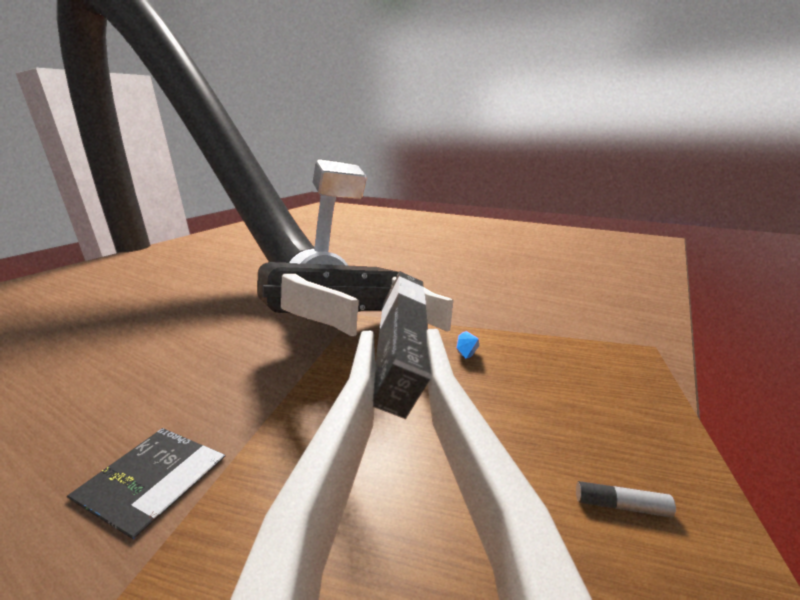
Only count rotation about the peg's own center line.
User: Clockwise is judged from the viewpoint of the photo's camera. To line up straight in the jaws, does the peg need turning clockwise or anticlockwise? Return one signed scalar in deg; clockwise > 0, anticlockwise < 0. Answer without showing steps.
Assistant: -27

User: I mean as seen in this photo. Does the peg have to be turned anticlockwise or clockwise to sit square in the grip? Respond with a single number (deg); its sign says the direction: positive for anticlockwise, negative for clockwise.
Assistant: 27

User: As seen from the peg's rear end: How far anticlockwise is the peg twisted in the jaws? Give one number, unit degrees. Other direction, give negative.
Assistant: -27
